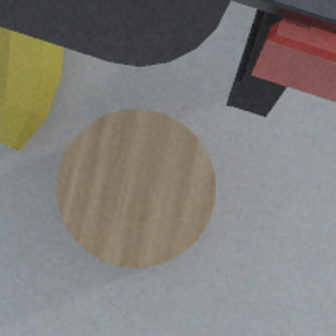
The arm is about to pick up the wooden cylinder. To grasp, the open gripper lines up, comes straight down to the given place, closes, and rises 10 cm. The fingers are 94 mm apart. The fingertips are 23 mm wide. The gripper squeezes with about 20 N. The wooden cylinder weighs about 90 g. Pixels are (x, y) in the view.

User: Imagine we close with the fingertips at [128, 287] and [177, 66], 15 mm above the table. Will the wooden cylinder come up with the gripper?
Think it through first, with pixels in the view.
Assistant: Way in: clear.
The fingers overlap it by 38 mm from their tips.
Width at the pads: 60 mm
Once gripped, the pads press on it head-on.
Weight: about 90 g
Center of mass: [138, 192], 4 mm horizontally from the middle of where it's gripped
The pads can hold that.
Answer: Yes.
